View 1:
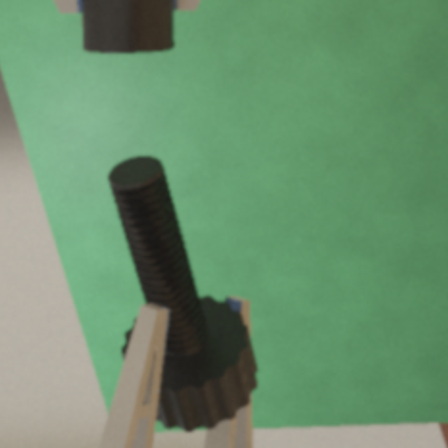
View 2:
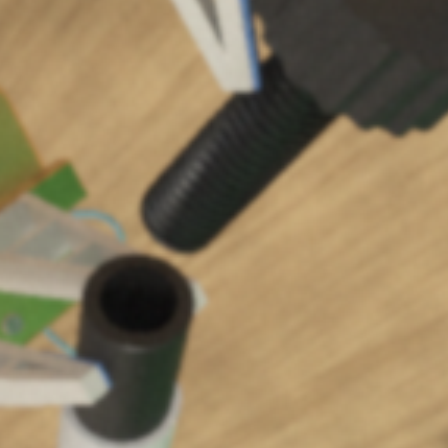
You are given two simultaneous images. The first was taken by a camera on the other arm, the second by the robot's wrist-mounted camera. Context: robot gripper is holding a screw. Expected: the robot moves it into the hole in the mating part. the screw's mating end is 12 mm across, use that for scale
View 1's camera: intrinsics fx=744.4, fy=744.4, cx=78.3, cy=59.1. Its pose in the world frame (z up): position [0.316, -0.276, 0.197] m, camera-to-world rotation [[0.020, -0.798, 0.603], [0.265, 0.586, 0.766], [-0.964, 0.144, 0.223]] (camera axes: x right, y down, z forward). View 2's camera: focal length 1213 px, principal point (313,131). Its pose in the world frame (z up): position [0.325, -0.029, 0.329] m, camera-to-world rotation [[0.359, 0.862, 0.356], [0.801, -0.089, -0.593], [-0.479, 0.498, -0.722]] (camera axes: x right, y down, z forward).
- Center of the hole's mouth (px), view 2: (138,299)
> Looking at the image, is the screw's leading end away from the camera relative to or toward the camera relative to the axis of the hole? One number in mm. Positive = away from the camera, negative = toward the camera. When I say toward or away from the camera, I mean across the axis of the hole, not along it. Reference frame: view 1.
3
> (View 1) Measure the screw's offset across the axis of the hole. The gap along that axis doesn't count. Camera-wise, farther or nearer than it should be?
Farther
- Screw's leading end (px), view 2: (175,219)
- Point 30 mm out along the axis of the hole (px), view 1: (131,201)
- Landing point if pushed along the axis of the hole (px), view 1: (132,48)
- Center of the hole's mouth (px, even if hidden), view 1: (128,49)
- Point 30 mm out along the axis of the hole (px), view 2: (158,184)
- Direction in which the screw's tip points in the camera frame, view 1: [-0.27, -0.90, -0.35]
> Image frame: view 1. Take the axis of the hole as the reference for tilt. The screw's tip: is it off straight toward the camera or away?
Toward, by 17.0°.
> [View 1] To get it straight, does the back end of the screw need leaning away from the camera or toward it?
Toward the camera
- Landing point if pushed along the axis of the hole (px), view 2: (157,310)
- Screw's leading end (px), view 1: (134,170)
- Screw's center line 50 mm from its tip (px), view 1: (188,357)
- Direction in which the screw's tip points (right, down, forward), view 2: [-0.54, 0.53, 0.65]
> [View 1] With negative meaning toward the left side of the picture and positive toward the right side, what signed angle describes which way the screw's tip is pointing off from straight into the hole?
-13.0°
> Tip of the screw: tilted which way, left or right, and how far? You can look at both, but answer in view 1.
13.0° to the left
